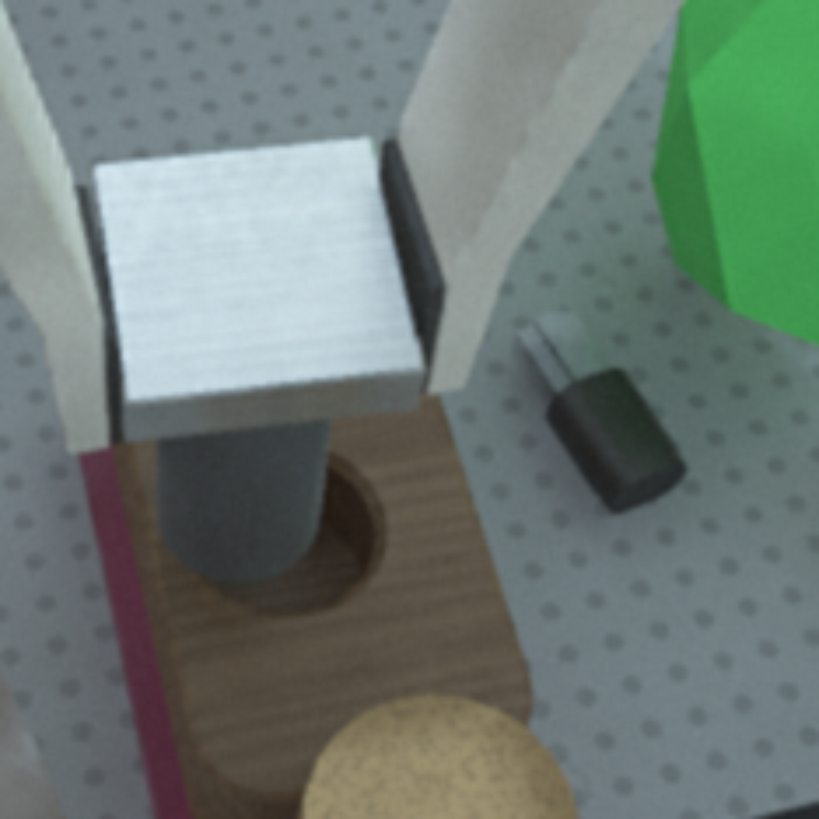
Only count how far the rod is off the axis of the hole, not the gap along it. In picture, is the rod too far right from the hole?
No

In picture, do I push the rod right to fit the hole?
Yes

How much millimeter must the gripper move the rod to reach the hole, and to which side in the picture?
7.2 mm to the right

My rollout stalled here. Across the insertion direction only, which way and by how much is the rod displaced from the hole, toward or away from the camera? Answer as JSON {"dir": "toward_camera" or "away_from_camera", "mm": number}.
{"dir": "toward_camera", "mm": 2.5}

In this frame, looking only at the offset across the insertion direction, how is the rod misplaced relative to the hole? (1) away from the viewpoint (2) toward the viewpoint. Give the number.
2

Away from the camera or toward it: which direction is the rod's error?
Toward the camera.
